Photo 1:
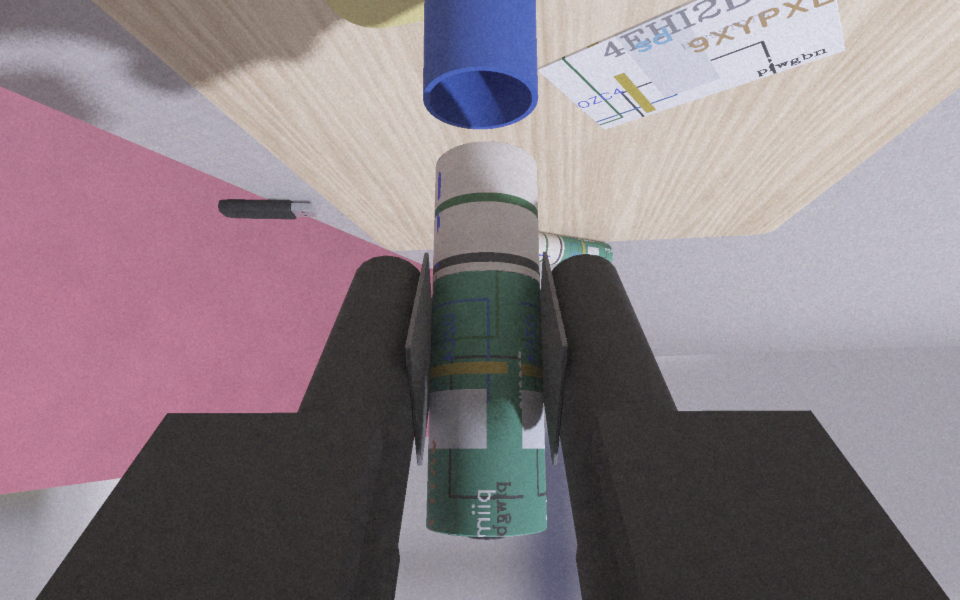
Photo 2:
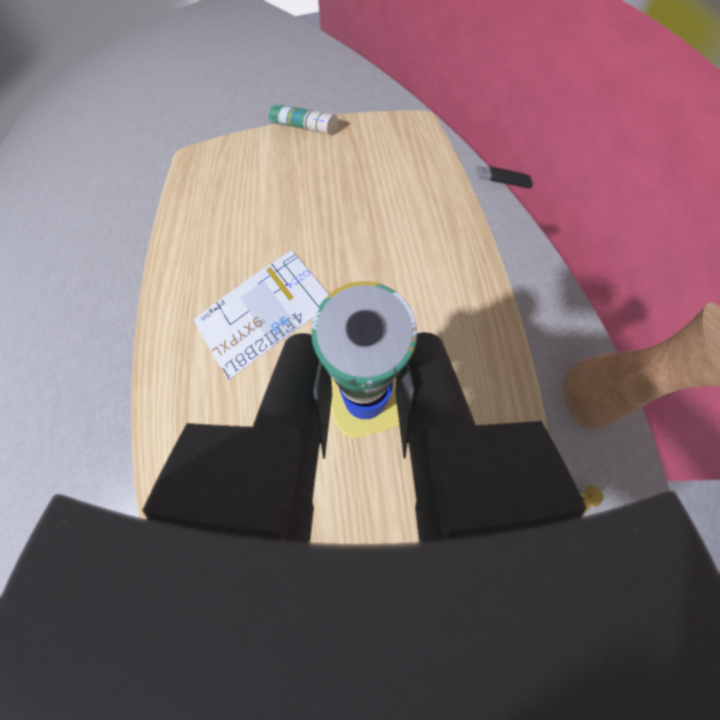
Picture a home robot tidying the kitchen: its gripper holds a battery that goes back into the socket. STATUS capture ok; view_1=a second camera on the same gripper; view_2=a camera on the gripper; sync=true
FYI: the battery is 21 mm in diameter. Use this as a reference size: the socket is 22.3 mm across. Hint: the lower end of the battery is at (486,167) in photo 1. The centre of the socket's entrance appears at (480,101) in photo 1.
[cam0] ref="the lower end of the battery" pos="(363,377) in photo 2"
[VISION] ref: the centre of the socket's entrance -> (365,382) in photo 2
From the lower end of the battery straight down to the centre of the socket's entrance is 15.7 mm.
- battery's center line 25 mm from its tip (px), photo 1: (486,281)
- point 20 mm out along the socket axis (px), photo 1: (481,189)
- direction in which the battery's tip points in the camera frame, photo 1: [0.00, -0.96, 0.27]
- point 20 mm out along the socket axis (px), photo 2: (366,372)
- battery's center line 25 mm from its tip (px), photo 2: (363,367)
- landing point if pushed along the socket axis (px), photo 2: (363,384)
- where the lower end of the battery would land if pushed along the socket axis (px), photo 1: (485,98)
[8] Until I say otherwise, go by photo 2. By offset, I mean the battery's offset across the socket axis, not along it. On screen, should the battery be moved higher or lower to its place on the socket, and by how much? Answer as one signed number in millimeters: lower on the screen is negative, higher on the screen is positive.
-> +1.0 mm
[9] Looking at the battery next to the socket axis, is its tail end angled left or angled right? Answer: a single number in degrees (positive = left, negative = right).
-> 0
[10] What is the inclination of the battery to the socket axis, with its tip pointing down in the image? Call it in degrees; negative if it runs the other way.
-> -5
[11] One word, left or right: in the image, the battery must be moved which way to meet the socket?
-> right
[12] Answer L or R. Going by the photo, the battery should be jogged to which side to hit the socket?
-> R
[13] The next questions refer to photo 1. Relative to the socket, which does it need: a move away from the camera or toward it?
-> away
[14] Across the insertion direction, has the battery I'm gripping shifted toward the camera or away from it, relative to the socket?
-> It has shifted toward the camera.
